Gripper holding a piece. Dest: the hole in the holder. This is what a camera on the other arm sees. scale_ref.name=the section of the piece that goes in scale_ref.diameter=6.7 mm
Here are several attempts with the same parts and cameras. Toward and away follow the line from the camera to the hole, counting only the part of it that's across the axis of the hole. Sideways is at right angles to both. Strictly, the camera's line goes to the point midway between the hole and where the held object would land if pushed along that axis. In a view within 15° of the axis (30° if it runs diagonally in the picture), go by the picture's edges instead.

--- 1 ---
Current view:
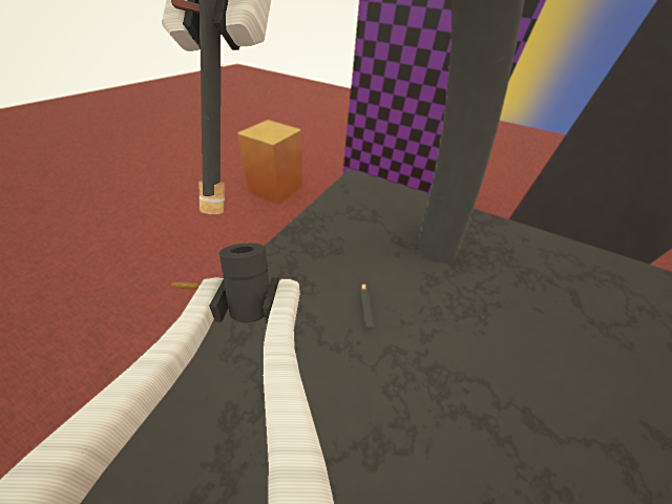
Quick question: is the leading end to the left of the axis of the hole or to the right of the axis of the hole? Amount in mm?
7.2 mm left
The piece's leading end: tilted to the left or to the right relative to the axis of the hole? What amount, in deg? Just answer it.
8.8° left
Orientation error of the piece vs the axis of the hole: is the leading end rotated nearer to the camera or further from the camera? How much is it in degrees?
5.9° further
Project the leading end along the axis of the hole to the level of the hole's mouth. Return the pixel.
[218, 249]

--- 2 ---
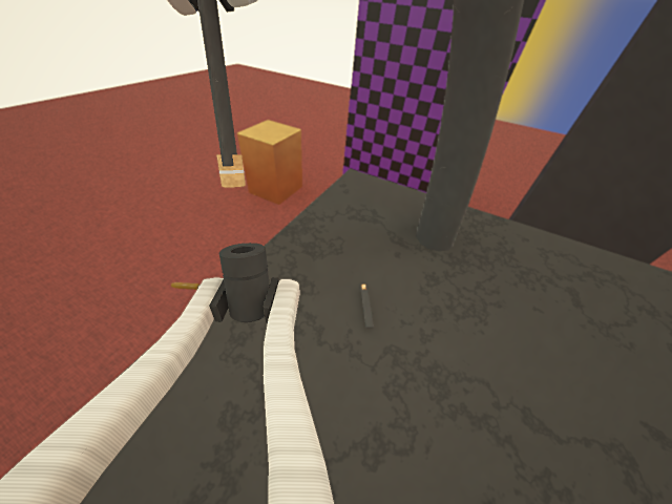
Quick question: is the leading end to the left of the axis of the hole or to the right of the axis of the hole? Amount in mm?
0.0 mm
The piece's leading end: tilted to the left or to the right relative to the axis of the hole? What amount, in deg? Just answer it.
0.0°
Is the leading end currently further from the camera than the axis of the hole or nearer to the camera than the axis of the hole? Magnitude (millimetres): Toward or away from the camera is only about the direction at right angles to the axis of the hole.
0.0 mm
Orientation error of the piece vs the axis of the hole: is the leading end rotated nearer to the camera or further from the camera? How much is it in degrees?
0.0°
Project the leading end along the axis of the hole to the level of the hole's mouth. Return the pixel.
[242, 249]

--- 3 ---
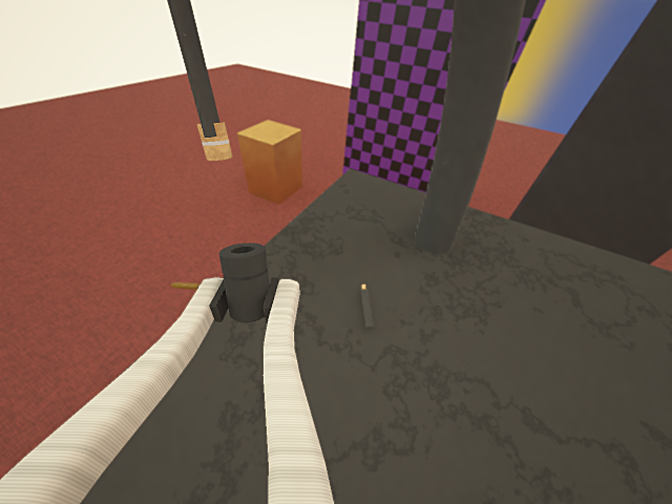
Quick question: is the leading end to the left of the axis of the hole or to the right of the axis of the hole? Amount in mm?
2.6 mm left
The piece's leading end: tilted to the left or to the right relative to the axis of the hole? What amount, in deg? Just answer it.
5.6° right
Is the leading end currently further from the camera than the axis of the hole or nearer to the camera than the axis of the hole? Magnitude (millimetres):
2.4 mm nearer
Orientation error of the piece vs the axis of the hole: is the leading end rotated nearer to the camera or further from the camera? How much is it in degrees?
7.2° further
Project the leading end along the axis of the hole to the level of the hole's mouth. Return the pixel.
[234, 252]

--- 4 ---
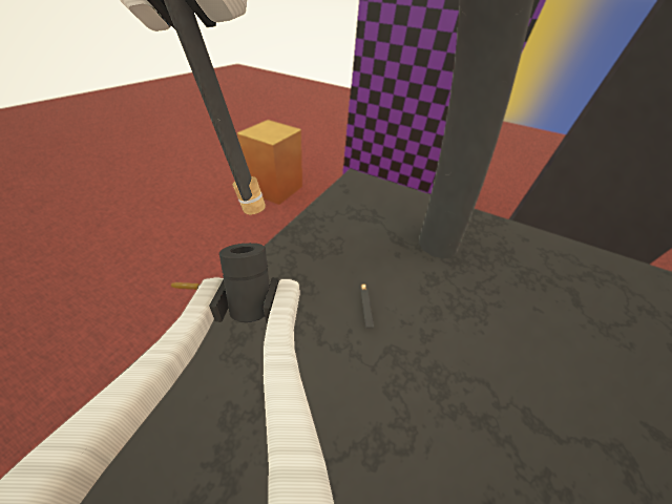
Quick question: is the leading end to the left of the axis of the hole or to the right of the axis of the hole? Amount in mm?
5.1 mm right
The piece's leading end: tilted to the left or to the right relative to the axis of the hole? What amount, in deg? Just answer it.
12.5° right
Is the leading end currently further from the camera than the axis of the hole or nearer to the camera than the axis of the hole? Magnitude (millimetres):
3.4 mm nearer
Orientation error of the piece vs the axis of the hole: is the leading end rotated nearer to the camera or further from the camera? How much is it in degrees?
17.6° further
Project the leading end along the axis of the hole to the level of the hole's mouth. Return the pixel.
[259, 250]

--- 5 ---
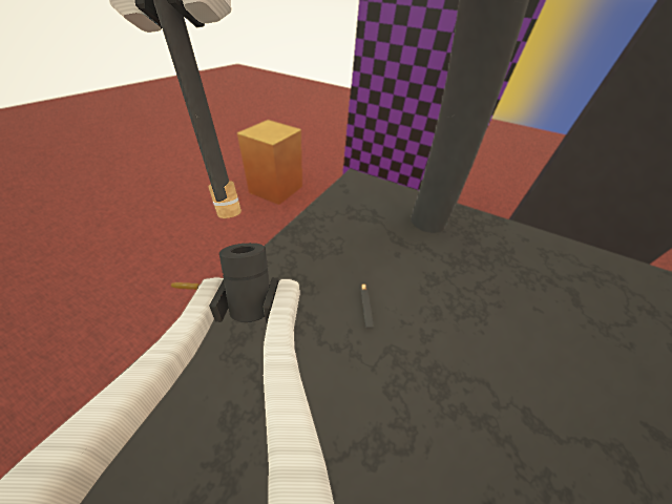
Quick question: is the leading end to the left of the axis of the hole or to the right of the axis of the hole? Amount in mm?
2.2 mm left
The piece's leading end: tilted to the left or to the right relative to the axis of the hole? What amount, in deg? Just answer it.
6.9° right
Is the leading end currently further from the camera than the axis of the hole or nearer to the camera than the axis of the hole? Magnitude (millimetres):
3.2 mm nearer
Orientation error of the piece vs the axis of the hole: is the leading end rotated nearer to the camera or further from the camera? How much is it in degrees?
9.2° further
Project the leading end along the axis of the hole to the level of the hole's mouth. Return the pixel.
[235, 253]

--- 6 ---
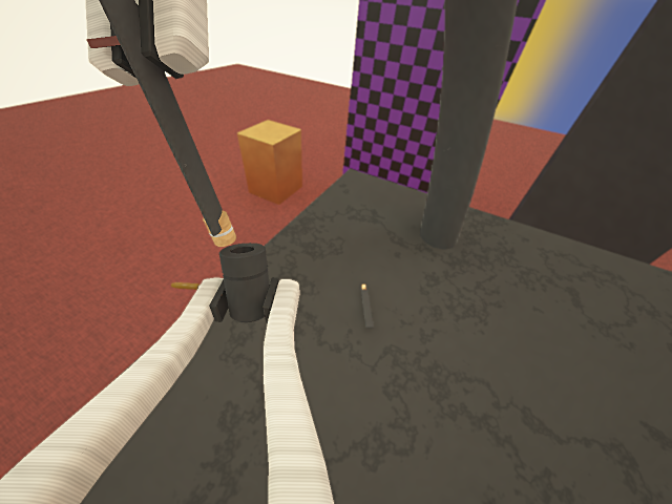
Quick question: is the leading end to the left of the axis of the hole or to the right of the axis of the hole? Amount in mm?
4.6 mm left
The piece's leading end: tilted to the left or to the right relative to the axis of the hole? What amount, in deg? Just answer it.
11.6° right
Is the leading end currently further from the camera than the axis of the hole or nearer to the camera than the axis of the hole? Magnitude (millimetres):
0.2 mm nearer
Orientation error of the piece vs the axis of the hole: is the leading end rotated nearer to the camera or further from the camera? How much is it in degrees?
16.1° further
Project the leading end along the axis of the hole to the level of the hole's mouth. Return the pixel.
[227, 251]

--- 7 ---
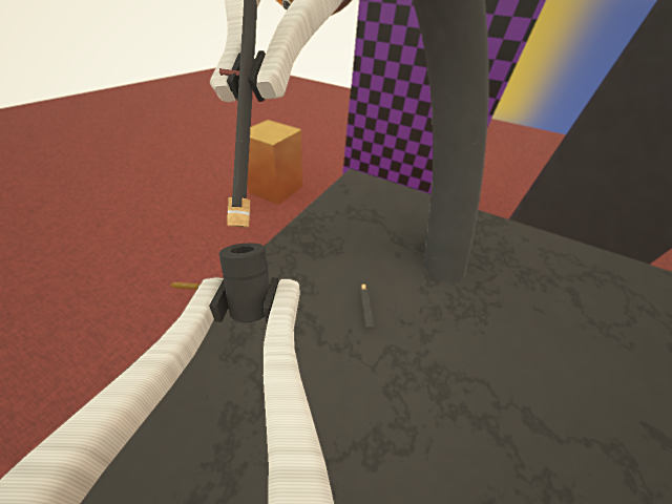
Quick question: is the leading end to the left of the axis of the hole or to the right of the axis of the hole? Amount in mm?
0.4 mm left
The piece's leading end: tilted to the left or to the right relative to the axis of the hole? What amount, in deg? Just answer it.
10.8° left
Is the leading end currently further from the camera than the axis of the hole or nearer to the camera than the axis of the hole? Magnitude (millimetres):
3.6 mm further
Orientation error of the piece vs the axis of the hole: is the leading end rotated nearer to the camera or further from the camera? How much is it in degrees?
17.1° nearer
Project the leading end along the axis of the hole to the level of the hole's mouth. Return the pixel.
[240, 246]

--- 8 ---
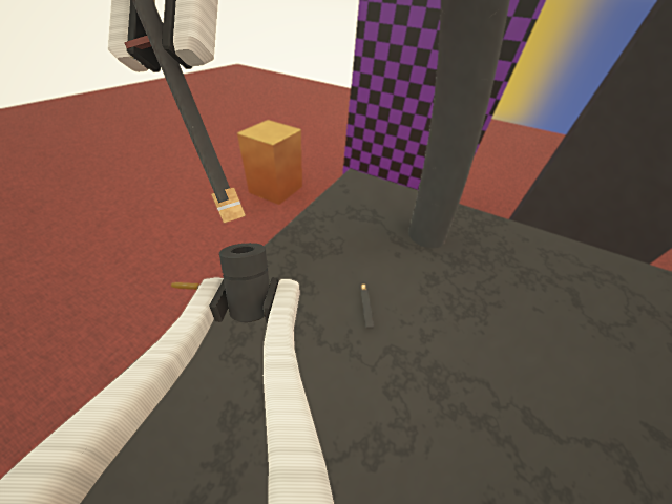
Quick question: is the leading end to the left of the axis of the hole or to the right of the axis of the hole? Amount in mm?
1.1 mm left
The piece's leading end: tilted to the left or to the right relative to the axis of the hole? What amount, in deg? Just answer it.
13.9° right
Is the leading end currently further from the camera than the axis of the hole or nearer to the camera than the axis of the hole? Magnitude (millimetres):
0.9 mm nearer
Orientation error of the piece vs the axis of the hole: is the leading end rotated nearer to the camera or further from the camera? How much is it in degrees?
9.8° nearer
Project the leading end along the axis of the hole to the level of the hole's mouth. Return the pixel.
[239, 250]
